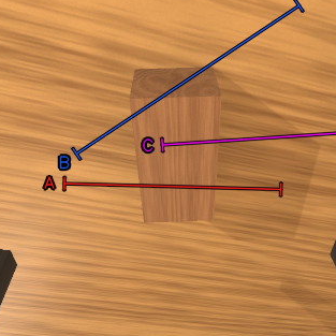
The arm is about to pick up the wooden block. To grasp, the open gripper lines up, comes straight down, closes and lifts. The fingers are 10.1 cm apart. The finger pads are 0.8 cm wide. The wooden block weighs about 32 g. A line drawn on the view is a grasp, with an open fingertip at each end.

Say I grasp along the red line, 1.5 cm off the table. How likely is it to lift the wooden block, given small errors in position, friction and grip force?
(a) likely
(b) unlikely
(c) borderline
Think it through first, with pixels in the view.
Open fingertips: [64, 183] and [280, 189]
Way in: clear.
The fingers overlap it by 1.3 cm from their tips.
Width at the pads: 3.1 cm
Once gripped, the pads press on it head-on.
Weight: about 32 g
Center of mass: [176, 148], 2.1 cm horizontally from the middle of where it's gripped
The pads can hold that.
Answer: a
